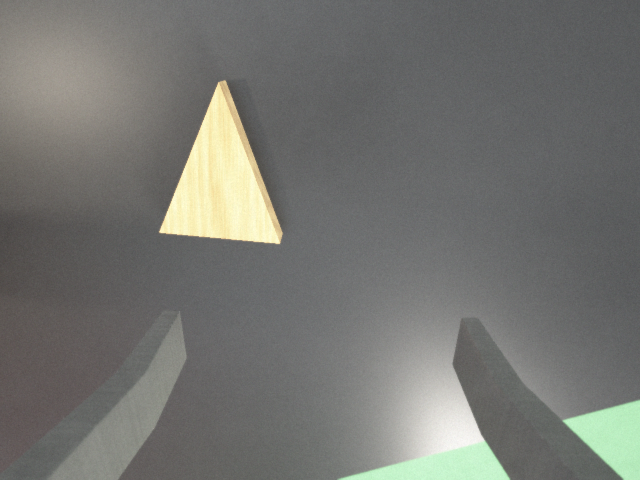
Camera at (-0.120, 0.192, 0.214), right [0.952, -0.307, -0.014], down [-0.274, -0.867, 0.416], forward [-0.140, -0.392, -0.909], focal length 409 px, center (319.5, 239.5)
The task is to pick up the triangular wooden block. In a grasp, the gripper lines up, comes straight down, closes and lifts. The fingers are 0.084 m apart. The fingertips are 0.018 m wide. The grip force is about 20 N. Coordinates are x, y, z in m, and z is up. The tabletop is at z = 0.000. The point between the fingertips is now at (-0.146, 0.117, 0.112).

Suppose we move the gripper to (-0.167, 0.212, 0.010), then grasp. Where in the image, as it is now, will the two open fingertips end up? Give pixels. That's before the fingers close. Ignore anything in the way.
(119, 41) and (305, 45)

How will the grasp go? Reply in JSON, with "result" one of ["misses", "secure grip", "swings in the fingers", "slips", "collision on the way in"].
{"result": "misses"}

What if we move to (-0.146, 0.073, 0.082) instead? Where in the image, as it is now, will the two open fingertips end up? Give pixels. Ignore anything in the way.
(252, 372) and (454, 377)

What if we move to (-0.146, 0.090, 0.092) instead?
(231, 358) and (454, 364)

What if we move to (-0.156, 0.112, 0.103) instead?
(171, 338) and (422, 343)

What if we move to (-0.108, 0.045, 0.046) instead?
(352, 344) and (517, 348)
